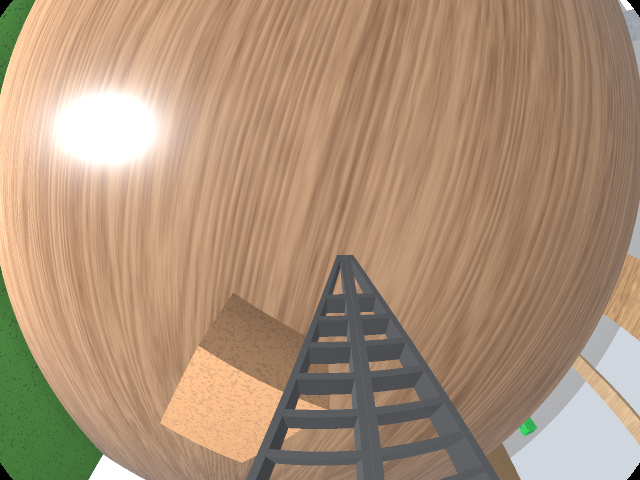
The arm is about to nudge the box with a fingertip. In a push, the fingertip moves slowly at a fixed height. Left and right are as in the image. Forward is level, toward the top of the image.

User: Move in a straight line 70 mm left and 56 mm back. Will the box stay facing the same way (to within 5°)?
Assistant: No.

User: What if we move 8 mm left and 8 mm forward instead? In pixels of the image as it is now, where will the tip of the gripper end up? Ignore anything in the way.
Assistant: (327, 244)

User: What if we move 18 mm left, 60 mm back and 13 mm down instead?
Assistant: (310, 341)
